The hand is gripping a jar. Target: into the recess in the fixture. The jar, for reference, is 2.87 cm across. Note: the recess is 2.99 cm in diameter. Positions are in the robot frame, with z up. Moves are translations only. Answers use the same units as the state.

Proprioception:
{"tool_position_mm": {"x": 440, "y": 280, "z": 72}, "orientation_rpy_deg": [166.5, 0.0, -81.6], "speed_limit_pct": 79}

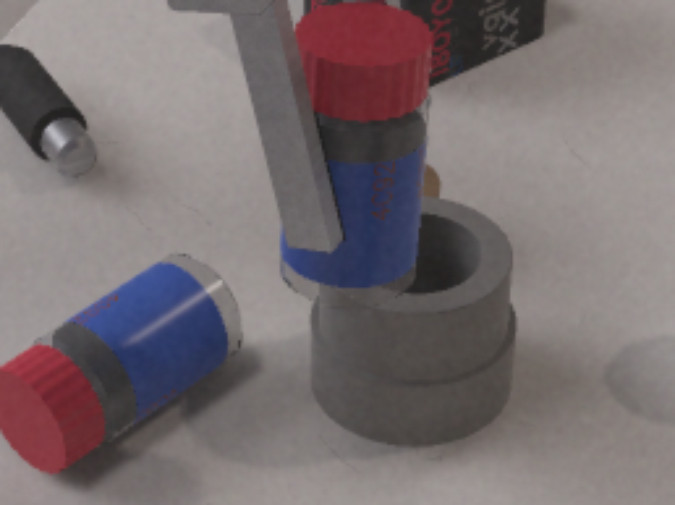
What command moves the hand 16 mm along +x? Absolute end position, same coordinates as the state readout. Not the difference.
{"x": 456, "y": 280, "z": 72}
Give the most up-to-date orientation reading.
[166.5, 0.0, -81.6]
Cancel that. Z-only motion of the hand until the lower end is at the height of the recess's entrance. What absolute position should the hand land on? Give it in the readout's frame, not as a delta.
{"x": 440, "y": 280, "z": 57}
